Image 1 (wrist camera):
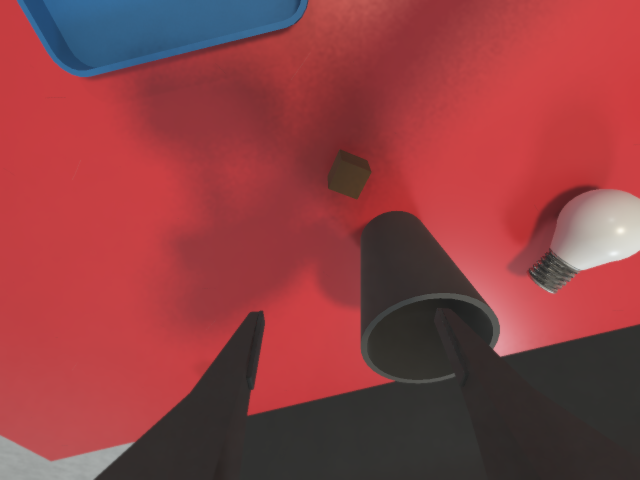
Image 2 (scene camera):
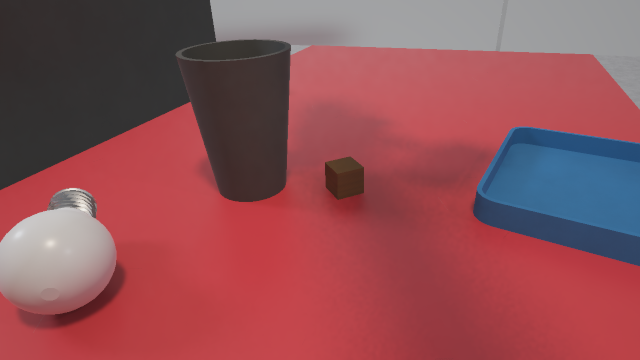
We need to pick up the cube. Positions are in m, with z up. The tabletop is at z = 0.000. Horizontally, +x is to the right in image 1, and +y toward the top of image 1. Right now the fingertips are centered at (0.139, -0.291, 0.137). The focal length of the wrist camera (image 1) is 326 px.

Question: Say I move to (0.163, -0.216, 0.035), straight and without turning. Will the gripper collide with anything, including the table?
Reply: No.
